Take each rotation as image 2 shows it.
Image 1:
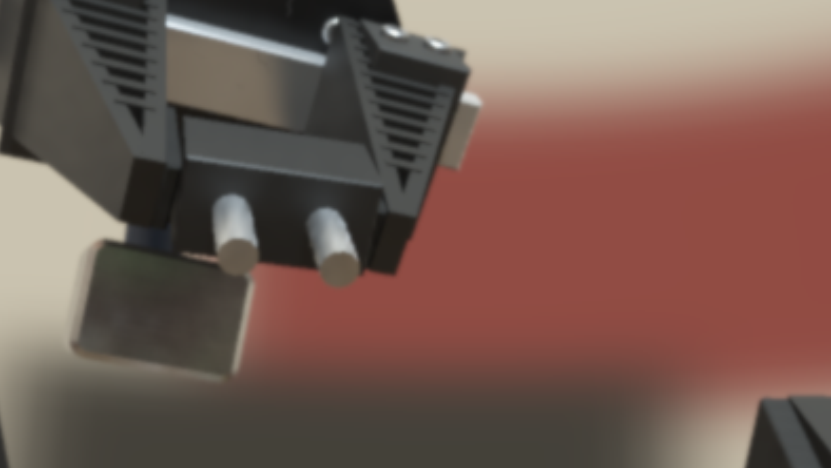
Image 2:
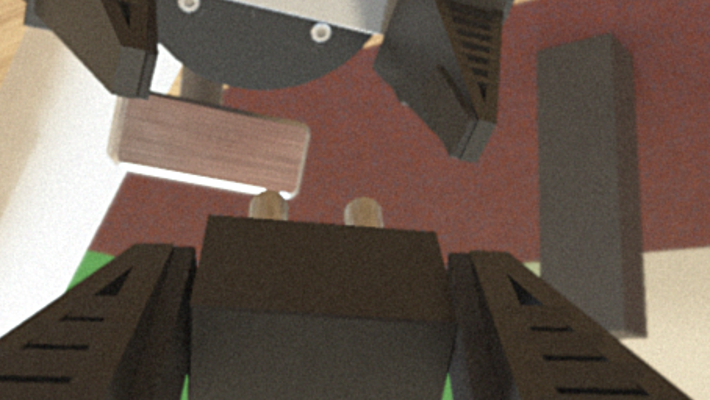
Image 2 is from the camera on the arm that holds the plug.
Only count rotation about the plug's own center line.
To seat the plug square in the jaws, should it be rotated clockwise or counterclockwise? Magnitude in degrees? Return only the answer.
5 deg counterclockwise

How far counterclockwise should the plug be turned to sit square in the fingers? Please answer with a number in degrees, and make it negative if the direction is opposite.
5
